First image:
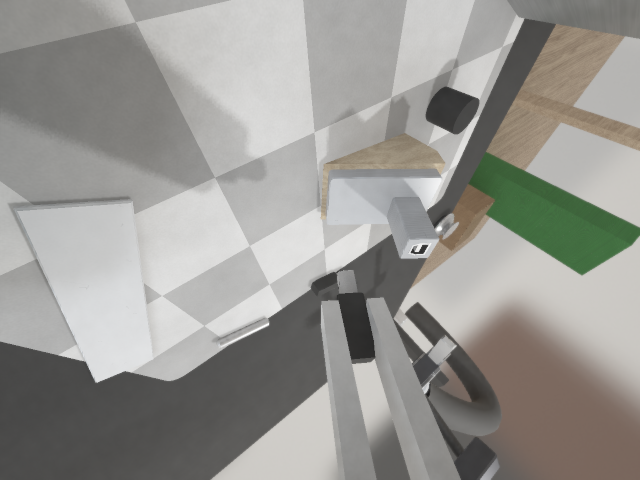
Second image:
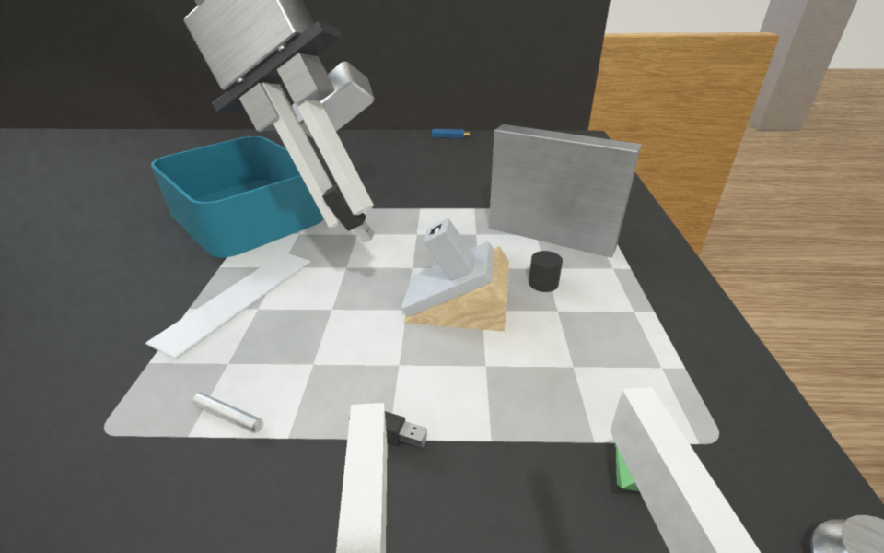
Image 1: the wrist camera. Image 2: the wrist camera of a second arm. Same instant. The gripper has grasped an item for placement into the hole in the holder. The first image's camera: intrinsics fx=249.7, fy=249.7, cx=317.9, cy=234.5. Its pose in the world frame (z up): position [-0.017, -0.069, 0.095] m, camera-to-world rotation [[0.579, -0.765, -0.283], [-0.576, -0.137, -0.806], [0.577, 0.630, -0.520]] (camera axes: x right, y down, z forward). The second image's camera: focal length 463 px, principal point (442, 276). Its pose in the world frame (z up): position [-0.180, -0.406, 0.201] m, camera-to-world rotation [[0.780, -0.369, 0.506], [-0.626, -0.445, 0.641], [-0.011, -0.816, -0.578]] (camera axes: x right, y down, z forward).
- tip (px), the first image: (344, 274)
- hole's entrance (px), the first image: (419, 249)
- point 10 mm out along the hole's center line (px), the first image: (425, 264)
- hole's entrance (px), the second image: (435, 229)
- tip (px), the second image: (368, 238)
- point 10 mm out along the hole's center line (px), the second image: (426, 216)
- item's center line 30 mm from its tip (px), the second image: (339, 201)
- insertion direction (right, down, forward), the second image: [0.54, 0.73, 0.42]
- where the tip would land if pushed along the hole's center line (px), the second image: (382, 255)
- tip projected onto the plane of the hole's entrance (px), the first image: (341, 250)
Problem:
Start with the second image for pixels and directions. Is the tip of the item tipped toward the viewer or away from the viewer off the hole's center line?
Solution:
away
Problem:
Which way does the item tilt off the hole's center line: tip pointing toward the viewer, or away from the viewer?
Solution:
away
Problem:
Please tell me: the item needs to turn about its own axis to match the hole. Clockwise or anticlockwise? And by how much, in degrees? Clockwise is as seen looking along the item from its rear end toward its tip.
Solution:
Unclear from this view: probably between 11° clockwise and 18° anticlockwise. A closer look or another angle would help.
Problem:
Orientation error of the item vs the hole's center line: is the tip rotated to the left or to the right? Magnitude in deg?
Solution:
left, 1°
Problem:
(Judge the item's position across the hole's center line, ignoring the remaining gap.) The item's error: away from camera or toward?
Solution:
Away from the camera.
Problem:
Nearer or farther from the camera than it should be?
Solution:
farther
